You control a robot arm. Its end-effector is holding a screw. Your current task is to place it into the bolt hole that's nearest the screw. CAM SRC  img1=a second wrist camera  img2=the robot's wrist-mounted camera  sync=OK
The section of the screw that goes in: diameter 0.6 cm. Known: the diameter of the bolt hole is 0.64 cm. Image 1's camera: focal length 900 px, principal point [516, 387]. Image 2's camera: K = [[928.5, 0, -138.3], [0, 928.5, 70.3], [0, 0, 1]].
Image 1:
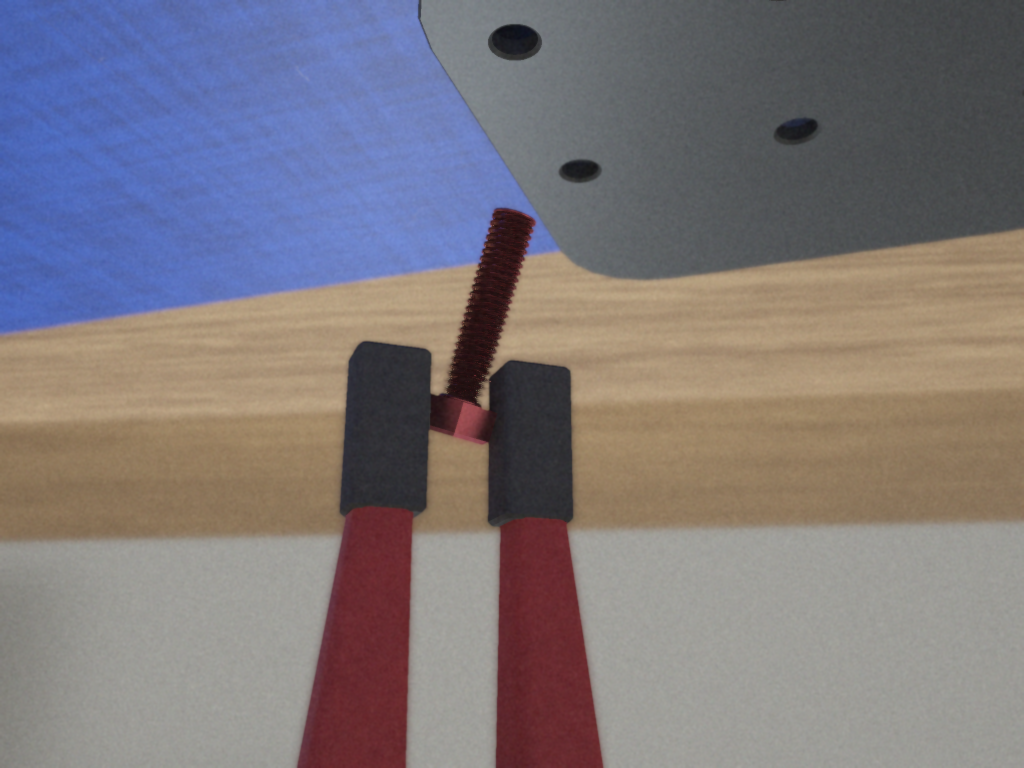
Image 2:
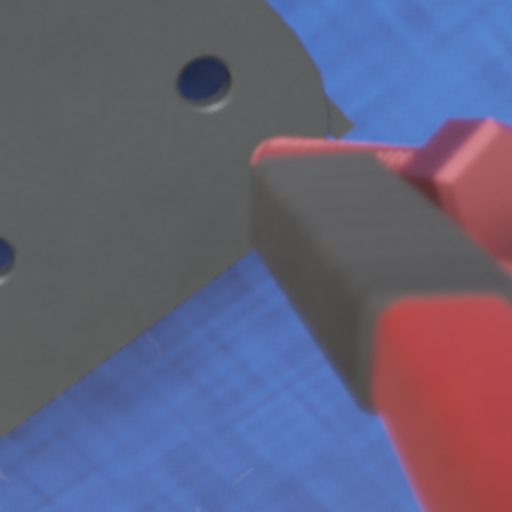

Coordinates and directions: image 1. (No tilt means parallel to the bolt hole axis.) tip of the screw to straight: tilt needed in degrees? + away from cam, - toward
+14°
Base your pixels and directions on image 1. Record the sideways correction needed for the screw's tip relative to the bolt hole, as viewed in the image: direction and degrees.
Left, 16°
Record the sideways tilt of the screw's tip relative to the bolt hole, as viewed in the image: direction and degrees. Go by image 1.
Right, 16°
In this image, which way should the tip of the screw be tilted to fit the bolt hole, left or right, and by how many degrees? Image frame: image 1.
Left, 16 degrees
